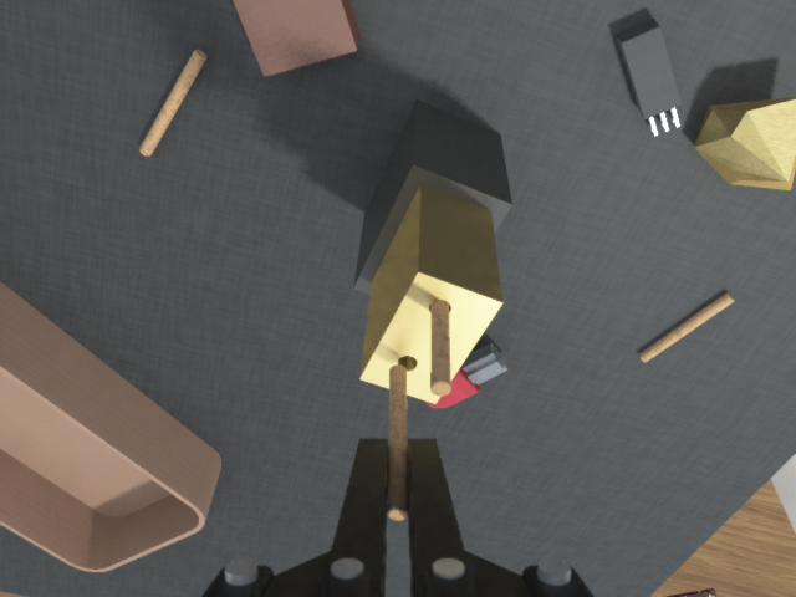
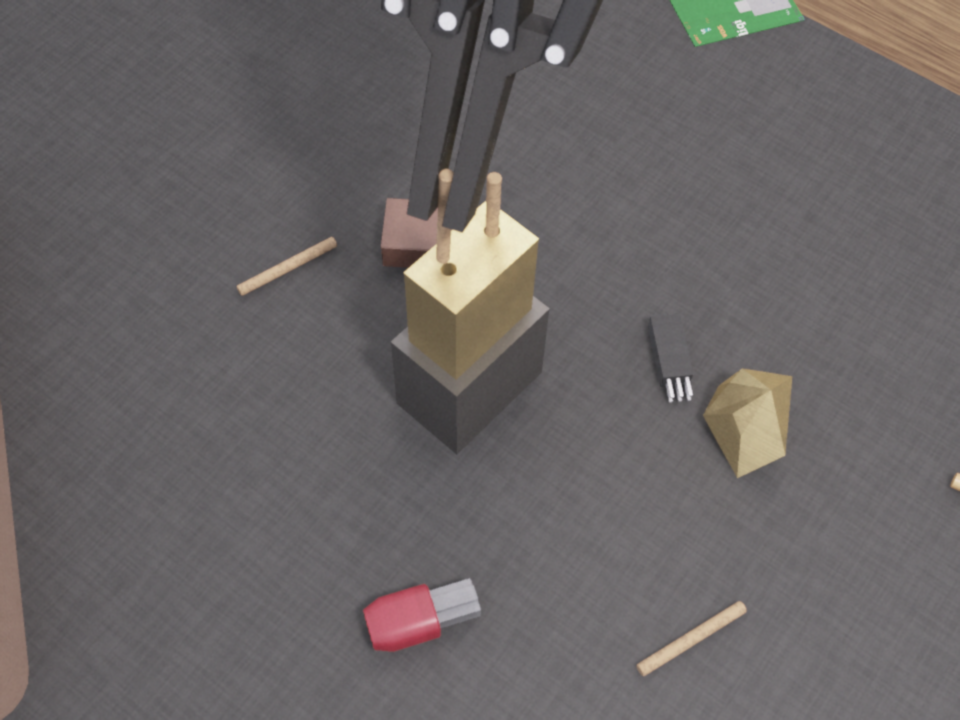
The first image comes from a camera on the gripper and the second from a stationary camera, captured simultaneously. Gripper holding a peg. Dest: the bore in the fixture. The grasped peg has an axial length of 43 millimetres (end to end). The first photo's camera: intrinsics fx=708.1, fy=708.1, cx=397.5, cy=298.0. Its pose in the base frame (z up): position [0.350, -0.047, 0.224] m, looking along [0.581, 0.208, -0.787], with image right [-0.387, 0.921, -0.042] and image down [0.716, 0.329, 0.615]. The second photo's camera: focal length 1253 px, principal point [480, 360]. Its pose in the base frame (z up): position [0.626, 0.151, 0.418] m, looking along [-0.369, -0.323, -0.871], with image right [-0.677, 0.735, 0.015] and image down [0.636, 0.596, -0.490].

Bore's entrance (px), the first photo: [407, 363]
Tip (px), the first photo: [397, 370]
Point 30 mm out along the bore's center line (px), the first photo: [403, 454]
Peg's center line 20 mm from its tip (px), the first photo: [397, 429]
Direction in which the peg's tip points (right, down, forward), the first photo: [0.00, -0.62, 0.79]
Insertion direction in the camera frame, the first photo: [0.04, -0.62, 0.79]
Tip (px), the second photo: [442, 258]
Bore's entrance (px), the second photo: [448, 269]
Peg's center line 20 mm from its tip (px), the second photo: [444, 221]
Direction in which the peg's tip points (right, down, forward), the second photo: [-0.05, 0.47, 0.88]
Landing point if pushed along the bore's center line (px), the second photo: [442, 264]
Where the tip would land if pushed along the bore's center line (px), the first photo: [398, 360]

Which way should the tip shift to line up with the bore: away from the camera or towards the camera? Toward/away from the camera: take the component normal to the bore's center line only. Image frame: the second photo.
Towards

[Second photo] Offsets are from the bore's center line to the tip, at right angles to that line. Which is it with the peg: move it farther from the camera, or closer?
Move it closer to the camera, 1.7 mm.

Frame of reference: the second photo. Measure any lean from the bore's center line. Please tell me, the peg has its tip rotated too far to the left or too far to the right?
Too far to the left.

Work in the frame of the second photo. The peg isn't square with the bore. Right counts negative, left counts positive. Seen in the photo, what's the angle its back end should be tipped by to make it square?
2°

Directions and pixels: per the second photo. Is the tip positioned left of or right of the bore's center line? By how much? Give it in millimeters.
1.8 mm left

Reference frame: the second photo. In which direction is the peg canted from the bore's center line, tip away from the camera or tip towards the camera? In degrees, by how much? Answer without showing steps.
1 deg away
